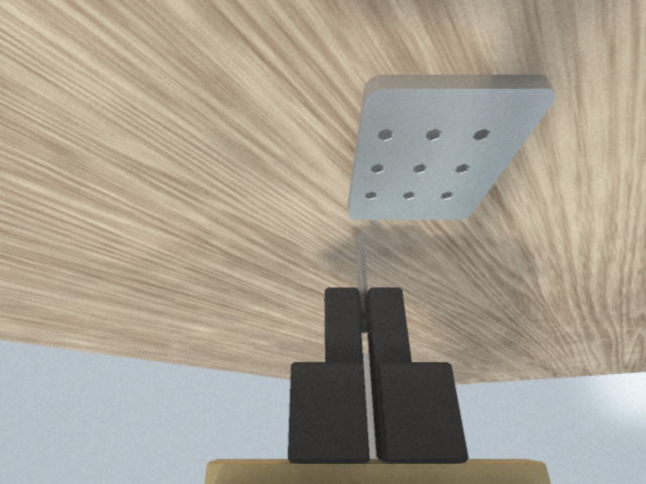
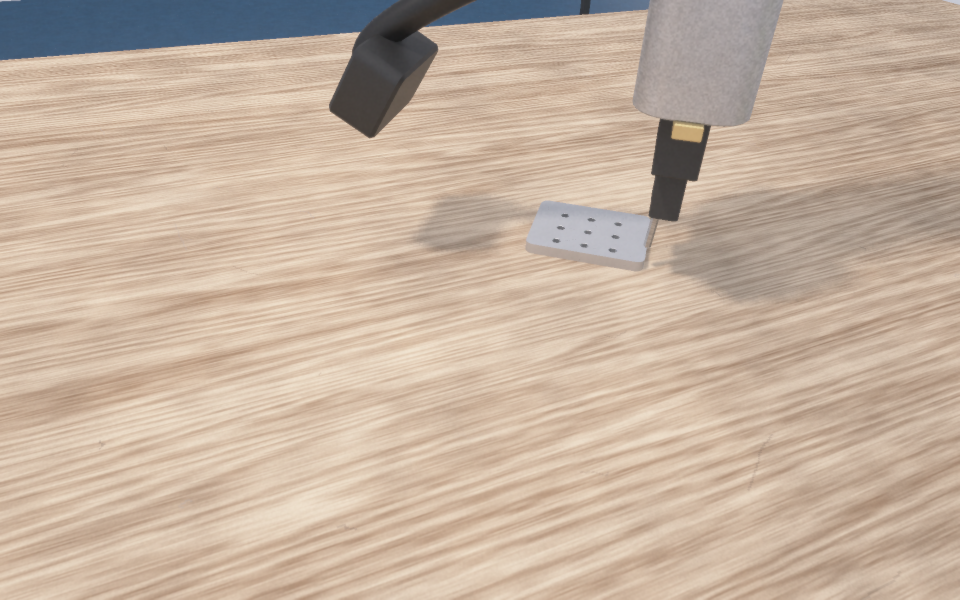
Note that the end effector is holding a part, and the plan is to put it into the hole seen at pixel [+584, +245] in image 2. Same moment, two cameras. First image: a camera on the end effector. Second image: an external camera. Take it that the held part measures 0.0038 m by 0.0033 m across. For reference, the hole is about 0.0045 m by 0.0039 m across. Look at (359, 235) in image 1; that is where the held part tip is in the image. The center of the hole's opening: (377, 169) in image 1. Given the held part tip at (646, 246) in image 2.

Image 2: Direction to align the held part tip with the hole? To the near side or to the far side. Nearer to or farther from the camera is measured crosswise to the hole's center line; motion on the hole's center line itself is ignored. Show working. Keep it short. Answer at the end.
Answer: Image 2: leading end at (646, 246), hole at (584, 245)
Image 1: leading end at (359, 235), hole at (377, 169)
Let g be the gap along the axis, d the offset away from image 2's camera, and s the offset to the right in image 2
s ≈ 30.6 mm
In image 2 it looks 3.8 mm out along the axis: 0.86 g + 0.52 d - 0.03 s = 3.8
In image 1 it looks -10.0 mm across the axis (right is positive): 0.98 d - 0.22 s = -10.0
Solving: g = 7.5 mm, d = -3.3 mm
=> Far side

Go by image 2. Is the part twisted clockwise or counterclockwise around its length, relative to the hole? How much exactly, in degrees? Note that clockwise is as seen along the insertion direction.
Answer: Hard to tell from this view: probably between 4 degrees clockwise and 26 degrees counterclockwise. A closer look or another angle would help.
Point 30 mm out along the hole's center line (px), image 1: (386, 249)
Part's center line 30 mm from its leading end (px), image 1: (363, 309)
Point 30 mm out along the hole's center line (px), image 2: (592, 193)
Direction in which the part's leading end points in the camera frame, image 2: [-0.10, 0.79, 0.60]
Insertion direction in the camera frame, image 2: [-0.04, 0.80, 0.59]
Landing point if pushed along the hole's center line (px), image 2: (644, 258)
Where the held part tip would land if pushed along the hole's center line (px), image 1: (358, 219)
